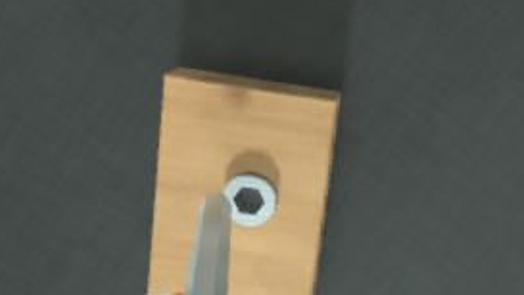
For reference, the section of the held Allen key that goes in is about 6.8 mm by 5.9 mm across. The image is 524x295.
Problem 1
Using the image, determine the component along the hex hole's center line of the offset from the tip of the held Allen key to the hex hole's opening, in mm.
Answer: 9

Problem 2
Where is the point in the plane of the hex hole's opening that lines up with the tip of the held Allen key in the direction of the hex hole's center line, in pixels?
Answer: x=224, y=194

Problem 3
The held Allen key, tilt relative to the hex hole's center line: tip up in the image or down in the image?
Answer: Up

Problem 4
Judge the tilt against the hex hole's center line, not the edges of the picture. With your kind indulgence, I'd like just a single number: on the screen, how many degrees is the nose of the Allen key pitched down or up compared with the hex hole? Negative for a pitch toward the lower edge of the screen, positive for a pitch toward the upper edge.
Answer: +2°

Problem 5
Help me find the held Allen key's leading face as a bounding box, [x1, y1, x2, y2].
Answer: [202, 193, 229, 216]

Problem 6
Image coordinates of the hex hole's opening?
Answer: x=248, y=201

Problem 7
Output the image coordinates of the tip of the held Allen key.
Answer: x=215, y=205

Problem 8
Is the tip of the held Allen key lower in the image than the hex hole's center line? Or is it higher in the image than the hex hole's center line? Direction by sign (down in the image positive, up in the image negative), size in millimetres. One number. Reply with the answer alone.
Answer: -2

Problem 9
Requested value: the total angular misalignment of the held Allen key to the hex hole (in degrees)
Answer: 11
